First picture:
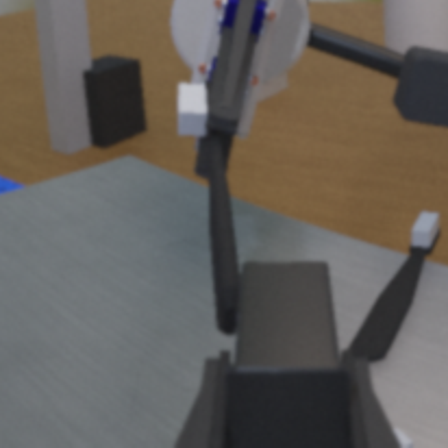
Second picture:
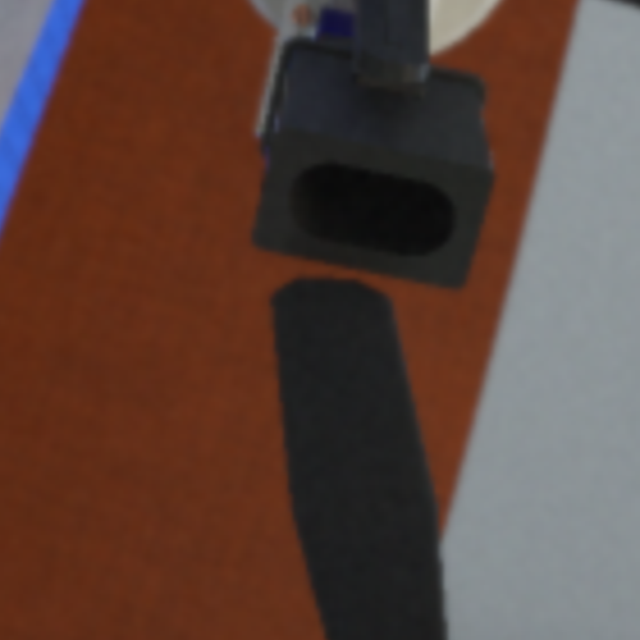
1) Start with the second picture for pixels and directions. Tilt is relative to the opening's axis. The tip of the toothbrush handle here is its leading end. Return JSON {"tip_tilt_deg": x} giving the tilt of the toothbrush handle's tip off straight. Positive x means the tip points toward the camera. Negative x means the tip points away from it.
{"tip_tilt_deg": 8}
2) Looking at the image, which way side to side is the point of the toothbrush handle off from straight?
Left
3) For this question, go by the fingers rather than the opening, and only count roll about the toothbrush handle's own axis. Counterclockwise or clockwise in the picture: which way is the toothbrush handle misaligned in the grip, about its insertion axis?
clockwise
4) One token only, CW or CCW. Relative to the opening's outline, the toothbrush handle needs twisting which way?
CW
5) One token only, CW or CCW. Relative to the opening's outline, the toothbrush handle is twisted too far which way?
CCW
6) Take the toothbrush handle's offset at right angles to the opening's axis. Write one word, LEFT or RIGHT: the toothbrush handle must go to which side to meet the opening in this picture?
RIGHT
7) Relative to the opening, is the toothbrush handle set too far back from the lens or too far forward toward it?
Too far back from the lens, 11.3 mm.
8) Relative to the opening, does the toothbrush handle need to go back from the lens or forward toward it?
Forward toward the lens, 11.3 mm.
